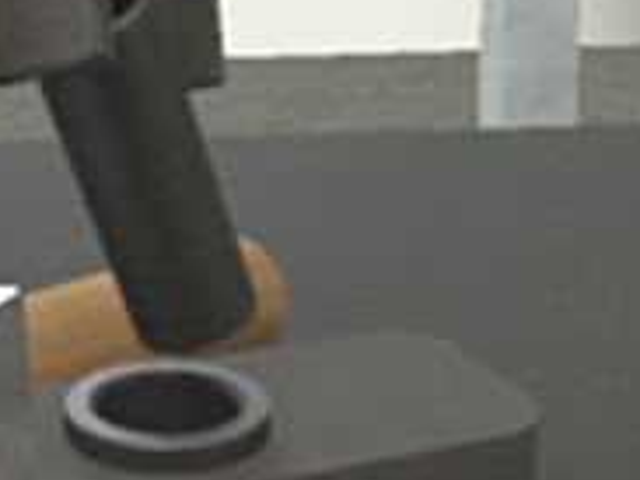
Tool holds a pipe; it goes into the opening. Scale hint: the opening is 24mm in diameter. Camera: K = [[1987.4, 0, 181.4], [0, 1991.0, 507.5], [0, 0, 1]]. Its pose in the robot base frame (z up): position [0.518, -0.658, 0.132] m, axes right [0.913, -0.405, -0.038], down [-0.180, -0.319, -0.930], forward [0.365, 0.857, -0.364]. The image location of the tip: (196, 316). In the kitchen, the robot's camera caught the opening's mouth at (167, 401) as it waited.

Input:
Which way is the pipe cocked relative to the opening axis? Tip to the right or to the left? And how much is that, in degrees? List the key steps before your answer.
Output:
Tip at (196, 316)
30 mm back along its center line: (138, 157)
If it were straight, that would be at (198, 137)
The difference has a component of 59.8 px to the left
At about 6.42 px/mm, that's 59.8 / 6.42 = 9.3 mm
Its back end leans asin(9.3 / 30) = 18° that way, so its tip points to the right
Final answer: right, 18°
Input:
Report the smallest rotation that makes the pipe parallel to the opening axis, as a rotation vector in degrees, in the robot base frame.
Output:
[-1, 20, 2]
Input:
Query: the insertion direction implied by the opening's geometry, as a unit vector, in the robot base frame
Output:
[0.00, 0.11, -0.99]
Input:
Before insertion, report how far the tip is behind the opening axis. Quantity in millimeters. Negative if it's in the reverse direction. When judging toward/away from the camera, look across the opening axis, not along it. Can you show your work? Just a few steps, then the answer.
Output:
Tip at (196, 316), opening at (167, 401)
Gap along the axis ≈ 11.9 mm
Pushed straight in, it lands at (196, 383)
Its miss has a component of 17.9 px away from the viewer
Scale that way ≈ 2.46 px/mm
Offset = 17.9 / 2.46 = 7.3 mm
Final answer: +7.3
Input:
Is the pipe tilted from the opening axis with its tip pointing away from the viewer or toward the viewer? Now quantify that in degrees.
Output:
away, 9°
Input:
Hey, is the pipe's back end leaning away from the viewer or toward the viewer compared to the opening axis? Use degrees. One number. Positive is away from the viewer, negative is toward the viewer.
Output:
-9
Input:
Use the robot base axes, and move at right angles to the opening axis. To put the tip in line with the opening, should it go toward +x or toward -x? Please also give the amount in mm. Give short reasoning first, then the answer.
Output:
Move to the right ≈ -4.7 mm, along [0.91, -0.41, -0.04]
Move away from the viewer ≈ -7.3 mm, along [0.41, 0.91, 0.10]
x: -4.7 × 0.91 + -7.3 × 0.41 = -7.3 mm
Final answer: -x, 7.3 mm
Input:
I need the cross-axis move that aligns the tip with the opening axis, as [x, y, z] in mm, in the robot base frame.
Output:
[-7.3, -4.7, -0.5]
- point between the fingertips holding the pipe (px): (109, 85)
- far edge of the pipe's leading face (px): (193, 284)
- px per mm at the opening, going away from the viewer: 2.5
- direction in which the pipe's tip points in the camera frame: [0.30, 0.77, 0.57]
